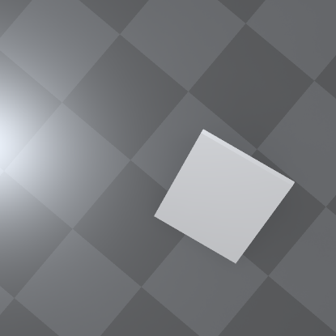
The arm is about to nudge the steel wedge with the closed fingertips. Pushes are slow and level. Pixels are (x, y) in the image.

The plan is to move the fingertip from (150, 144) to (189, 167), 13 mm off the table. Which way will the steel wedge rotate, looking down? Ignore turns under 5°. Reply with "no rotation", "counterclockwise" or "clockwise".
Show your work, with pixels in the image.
In the image, it goes mostly right.
The center of mass is at (225, 189).
The push's line passes through the center of mass.
Pushing right, through the center of mass, slides it with almost no turn.
Answer: no rotation
